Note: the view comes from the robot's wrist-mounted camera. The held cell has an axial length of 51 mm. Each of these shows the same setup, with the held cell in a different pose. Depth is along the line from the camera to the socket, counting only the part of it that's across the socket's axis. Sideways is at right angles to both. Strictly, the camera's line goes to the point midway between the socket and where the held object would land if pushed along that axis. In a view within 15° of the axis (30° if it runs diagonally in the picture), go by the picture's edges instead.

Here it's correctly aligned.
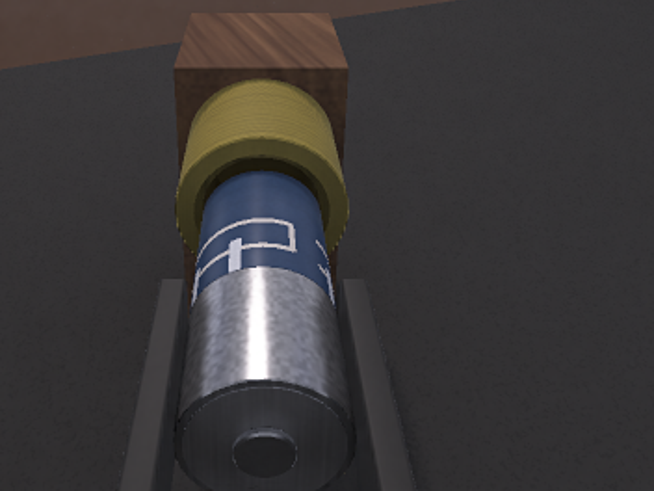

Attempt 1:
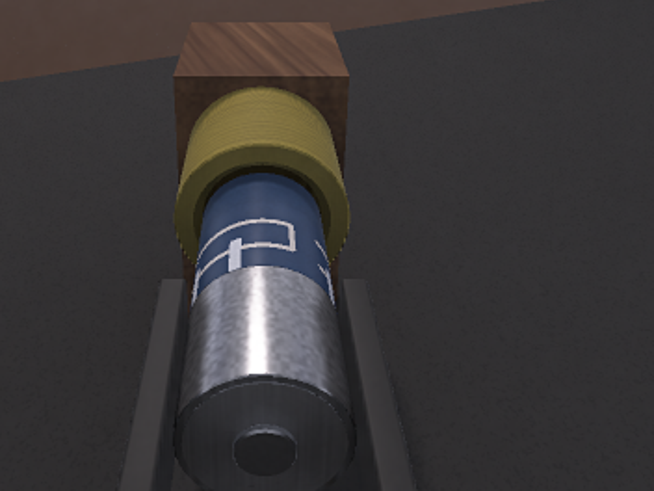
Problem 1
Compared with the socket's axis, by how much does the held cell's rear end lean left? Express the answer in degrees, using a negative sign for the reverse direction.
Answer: 0.0
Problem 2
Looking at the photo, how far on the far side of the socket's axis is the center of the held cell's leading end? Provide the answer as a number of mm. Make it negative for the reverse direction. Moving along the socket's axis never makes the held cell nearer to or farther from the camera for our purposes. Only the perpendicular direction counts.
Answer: 0.0
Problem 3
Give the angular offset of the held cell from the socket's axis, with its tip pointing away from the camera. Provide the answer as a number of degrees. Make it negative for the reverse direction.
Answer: 0.0
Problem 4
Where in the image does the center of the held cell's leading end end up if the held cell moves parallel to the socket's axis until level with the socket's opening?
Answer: (261,222)

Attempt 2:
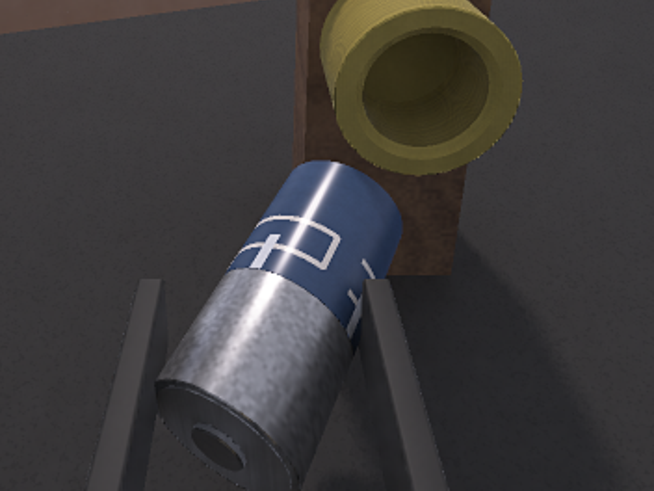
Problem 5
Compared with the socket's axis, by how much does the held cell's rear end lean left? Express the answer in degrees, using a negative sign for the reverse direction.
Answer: 30.6
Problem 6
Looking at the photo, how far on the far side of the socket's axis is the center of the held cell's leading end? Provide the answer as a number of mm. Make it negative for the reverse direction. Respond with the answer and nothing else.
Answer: 14.8
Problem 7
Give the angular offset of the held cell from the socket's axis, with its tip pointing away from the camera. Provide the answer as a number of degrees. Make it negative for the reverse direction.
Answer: -0.3
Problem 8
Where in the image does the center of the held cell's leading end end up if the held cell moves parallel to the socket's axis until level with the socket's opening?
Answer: (338,190)

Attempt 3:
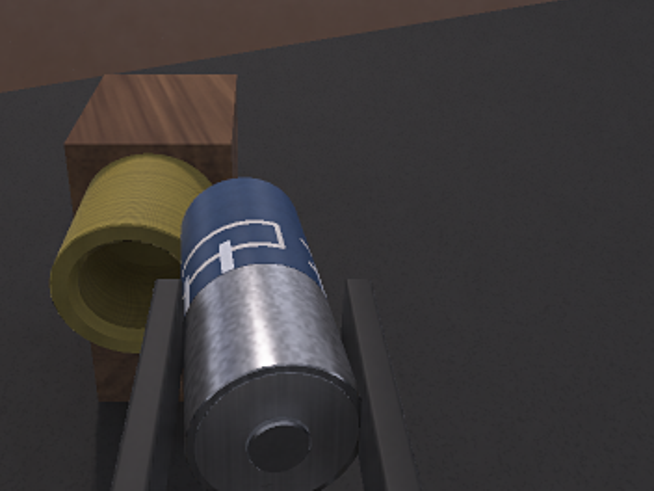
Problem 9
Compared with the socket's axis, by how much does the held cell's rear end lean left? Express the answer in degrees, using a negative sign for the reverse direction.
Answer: -6.8
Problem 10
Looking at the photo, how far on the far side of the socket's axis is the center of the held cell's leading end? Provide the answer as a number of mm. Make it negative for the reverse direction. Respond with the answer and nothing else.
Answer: -23.7
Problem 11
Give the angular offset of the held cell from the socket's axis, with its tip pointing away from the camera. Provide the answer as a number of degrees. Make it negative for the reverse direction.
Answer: 5.4
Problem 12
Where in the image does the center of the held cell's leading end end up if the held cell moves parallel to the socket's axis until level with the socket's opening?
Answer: (240,223)

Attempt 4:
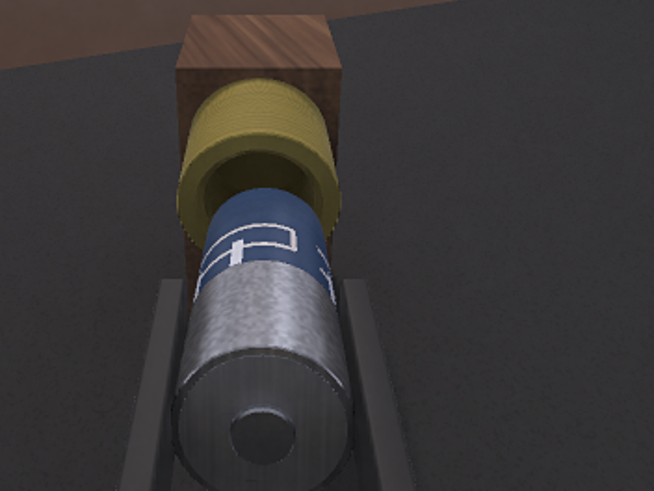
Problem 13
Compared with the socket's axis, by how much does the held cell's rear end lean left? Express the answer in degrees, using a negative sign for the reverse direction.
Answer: 1.1
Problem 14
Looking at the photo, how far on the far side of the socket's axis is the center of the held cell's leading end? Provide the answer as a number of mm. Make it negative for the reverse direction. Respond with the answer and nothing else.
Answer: 2.1
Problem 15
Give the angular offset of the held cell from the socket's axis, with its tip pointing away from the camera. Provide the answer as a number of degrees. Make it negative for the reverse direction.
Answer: 10.3
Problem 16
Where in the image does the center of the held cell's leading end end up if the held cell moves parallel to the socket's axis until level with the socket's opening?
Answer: (264,212)

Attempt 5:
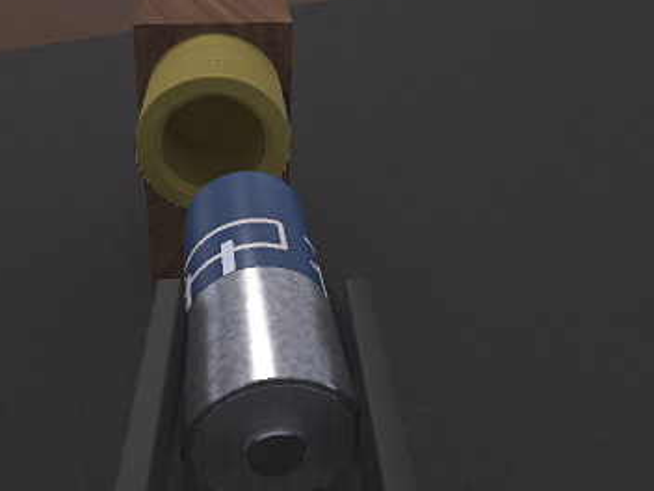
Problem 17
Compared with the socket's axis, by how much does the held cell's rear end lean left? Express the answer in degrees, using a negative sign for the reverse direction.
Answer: -3.0
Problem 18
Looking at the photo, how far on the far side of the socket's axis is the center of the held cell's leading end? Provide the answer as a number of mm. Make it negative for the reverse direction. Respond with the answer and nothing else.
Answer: 6.0
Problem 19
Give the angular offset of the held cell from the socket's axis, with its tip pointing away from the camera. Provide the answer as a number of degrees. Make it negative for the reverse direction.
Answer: 0.1
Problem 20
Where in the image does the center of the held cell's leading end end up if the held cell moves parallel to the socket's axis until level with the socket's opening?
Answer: (241,168)
